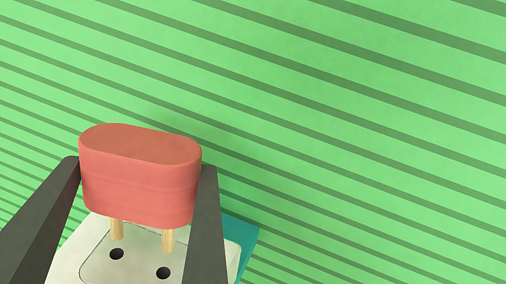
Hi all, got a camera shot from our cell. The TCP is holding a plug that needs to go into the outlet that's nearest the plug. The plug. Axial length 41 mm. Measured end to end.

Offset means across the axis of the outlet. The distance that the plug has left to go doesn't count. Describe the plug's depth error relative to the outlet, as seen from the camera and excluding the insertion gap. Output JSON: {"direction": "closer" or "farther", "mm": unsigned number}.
{"direction": "farther", "mm": 2.4}
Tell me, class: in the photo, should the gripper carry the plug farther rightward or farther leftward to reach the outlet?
It should carry it farther leftward.
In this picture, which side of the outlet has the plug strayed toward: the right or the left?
It has strayed toward the right.
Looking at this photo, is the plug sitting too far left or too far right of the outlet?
It's sitting too far right.
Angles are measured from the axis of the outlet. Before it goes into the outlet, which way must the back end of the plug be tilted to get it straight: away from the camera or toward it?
The back end must be tilted 13° toward the camera.
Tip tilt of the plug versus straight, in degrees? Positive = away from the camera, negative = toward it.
-13°
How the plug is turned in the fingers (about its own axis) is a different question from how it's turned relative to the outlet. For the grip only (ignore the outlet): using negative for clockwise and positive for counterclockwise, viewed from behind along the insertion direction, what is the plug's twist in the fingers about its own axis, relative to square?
-13°
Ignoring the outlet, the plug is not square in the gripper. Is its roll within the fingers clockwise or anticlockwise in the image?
Clockwise
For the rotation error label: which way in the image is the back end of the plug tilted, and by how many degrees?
Right, 2°
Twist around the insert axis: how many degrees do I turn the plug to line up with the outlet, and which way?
6°, clockwise
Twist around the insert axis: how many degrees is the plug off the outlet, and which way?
6°, counterclockwise
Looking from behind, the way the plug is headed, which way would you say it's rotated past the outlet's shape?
Counterclockwise.
